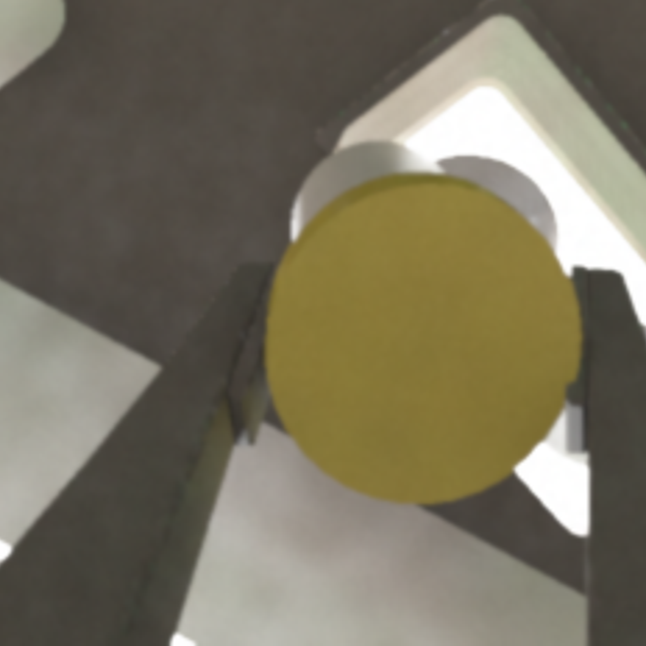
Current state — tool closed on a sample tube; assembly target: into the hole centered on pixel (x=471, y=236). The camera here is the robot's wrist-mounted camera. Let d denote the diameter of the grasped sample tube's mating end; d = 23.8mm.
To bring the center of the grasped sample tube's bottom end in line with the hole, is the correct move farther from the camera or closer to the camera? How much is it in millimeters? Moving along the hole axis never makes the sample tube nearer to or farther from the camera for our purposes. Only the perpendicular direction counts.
farther, 4.0 mm
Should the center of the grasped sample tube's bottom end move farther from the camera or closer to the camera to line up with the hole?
farther
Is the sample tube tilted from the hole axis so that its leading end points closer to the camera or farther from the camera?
farther
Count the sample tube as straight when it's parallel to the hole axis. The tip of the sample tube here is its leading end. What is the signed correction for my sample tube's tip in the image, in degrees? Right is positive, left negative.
8°
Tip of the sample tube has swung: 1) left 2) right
1
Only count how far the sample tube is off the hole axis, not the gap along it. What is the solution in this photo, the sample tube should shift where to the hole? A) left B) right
B
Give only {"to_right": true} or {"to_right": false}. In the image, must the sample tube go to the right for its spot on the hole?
{"to_right": true}
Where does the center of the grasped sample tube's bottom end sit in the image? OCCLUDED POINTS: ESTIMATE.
(376, 222)
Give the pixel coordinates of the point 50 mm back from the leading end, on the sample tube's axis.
(407, 296)
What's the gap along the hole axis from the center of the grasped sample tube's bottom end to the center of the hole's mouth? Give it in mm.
12.1 mm
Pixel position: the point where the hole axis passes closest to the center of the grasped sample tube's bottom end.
(463, 273)
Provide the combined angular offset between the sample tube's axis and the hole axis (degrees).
21 degrees
